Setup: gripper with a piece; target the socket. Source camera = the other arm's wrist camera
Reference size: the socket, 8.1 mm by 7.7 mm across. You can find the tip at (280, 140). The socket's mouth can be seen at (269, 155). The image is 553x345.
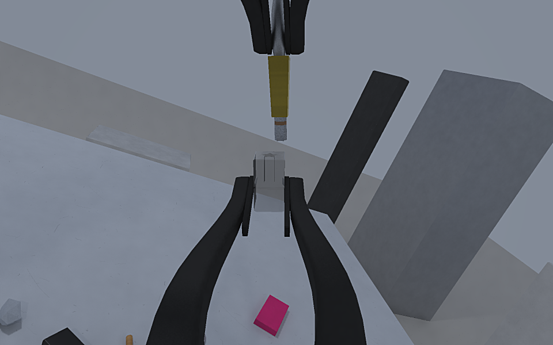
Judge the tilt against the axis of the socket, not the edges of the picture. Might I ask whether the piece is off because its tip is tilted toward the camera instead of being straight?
Yes
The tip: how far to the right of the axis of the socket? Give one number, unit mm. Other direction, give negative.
+6
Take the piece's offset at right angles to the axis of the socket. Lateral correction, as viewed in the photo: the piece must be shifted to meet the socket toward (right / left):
Left
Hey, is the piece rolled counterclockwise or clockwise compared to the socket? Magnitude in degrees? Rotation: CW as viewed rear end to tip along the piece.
Can't tell exactly from this view: somewhere between 33 degrees clockwise and 6 degrees counterclockwise. I'd look again from closer, or from another side.
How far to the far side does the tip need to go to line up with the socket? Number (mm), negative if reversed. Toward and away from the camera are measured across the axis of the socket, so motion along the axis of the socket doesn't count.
-19
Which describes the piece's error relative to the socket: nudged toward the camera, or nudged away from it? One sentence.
It's nudged away from the camera.
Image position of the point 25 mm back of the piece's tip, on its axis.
(279, 92)
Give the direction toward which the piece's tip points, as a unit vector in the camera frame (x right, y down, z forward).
[0.02, 0.97, 0.23]
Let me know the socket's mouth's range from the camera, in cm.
16.8 cm
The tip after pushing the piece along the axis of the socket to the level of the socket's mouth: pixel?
(280, 145)
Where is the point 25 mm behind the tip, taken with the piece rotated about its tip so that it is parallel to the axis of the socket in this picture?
(281, 92)
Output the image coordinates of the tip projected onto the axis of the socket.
(269, 149)
